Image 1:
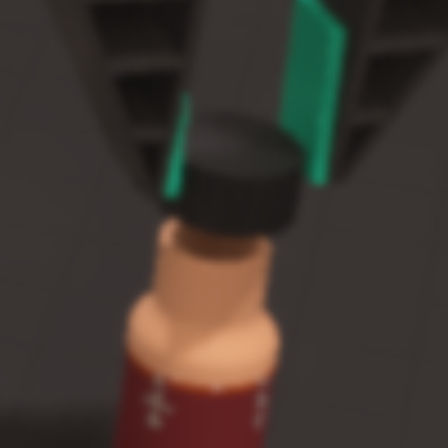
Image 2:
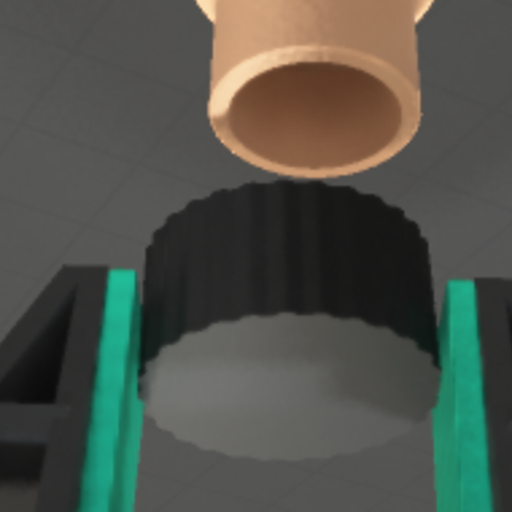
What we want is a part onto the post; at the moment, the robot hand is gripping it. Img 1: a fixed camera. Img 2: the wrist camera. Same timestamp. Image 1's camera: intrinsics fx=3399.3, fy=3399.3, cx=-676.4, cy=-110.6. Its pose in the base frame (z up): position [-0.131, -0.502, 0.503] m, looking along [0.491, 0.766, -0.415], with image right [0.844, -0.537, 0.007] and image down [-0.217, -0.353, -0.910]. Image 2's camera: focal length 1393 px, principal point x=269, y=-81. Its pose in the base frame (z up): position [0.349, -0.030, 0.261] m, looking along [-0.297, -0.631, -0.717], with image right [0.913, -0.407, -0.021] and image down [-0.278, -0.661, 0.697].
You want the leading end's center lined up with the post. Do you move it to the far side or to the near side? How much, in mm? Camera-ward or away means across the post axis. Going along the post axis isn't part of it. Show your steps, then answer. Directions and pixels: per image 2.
Image 2: leading end at x=287, y=262, post at x=314, y=117
Image 1: leading end at x=223, y=203, post at x=215, y=240
Let g be the gap along the axis, d the offset away from image 2's camera, and s the offset to the right in image 2
s ≈ -2.5 mm
In image 2 it looks 13.1 mm out along the axis: 0.79 g + 0.61 d + 0.01 s = 13.1
In image 1 it looks 6.8 mm out along the axis: 0.87 g - 0.44 d + 0.22 s = 6.8
Solving: g = 11.7 mm, d = 6.4 mm
Final answer: 6.4 mm to the near side

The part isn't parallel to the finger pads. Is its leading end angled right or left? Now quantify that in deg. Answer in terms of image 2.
3 deg left

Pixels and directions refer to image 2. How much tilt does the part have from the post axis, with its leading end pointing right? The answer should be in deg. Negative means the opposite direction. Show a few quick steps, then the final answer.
Leading end at x=287, y=262
10 mm back along its center line: x=289, y=364
If it were straight, that would be at x=285, y=364
The difference has a component of 3.8 px right
At about 11.62 px/mm, that's 3.8 / 11.62 = 0.3 mm
Its rear end leans asin(0.3 / 10) = 2° that way, so its leading end points left
Final answer: -2

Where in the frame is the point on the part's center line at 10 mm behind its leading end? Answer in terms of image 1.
x=231, y=156

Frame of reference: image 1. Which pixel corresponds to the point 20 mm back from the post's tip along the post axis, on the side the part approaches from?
x=228, y=146

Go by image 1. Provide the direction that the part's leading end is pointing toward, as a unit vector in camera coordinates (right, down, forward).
[-0.04, 0.91, 0.41]

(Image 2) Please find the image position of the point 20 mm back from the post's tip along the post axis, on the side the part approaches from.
x=315, y=308

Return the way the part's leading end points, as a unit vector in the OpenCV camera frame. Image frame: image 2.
[-0.01, -0.70, 0.72]

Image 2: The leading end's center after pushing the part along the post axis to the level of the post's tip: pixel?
x=288, y=158

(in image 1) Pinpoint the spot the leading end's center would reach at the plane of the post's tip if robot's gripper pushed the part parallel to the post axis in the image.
x=216, y=258
